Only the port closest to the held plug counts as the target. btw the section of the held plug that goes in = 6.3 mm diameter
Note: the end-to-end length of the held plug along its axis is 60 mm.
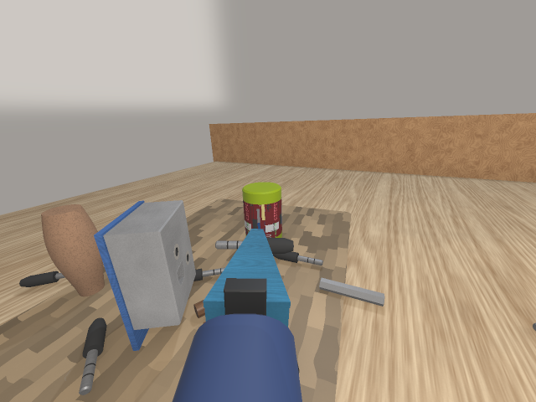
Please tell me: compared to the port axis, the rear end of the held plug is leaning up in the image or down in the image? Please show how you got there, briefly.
Leading end at (215, 244)
50 mm back along its center line: (279, 245)
If it were straight, that would be at (279, 239)
The difference has a component of 6.2 px down in the image
At about 1.29 px/mm, that's 6.2 / 1.29 = 4.8 mm
Its rear end leans asin(4.8 / 50) = 6° that way, so its leading end points up in the image
Final answer: down
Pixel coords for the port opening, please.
(176, 251)
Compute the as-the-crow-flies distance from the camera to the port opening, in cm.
18.9 cm
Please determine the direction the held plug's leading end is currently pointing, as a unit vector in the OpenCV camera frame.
[-1.00, -0.02, -0.02]
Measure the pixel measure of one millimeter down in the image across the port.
1.3
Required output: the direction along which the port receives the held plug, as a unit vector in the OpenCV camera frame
[-0.99, 0.07, -0.09]
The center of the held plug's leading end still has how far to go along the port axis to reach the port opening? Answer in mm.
30.1 mm
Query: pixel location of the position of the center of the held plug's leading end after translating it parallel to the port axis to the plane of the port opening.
(176, 248)
